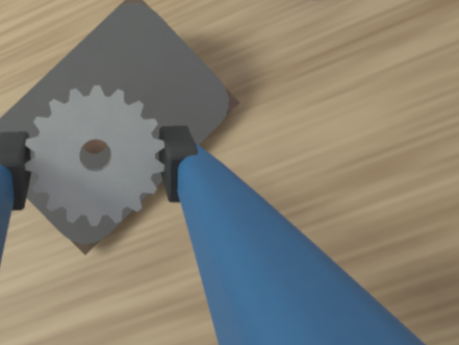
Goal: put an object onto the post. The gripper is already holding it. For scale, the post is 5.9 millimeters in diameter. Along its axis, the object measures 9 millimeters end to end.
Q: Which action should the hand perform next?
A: Tilt the object's rear end 3° toward the bottom of the picture, pivoting on its leading end. Move the object 2.6 mm toward the top of the picture. Then slide it straight on.
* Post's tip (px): x=94, y=141
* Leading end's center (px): x=95, y=154
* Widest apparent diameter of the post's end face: 26 px
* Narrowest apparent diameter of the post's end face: 25 px
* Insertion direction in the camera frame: [-0.10, 0.01, 0.99]
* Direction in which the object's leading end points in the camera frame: [-0.09, 0.07, 0.99]
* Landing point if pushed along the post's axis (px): x=95, y=152
